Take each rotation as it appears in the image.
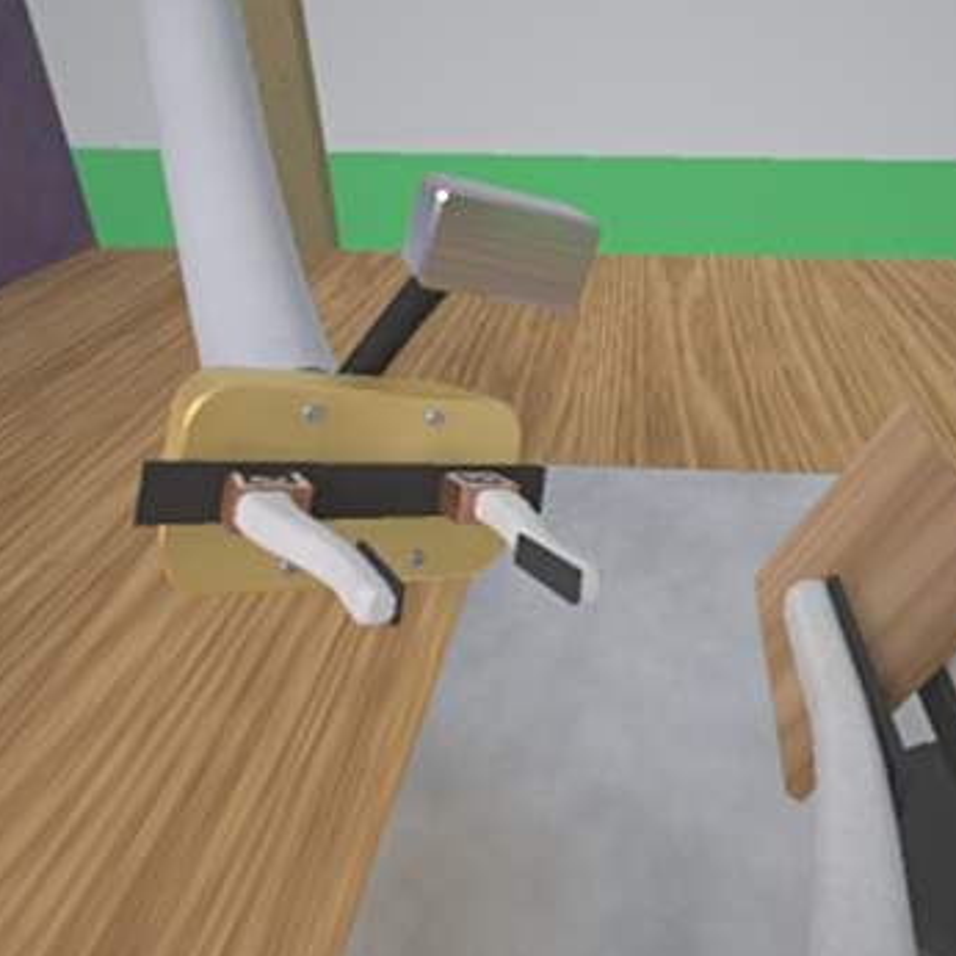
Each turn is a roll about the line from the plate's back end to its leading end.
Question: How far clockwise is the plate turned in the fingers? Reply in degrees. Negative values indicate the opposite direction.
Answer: 32
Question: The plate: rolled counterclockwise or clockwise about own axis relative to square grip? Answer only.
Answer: Clockwise
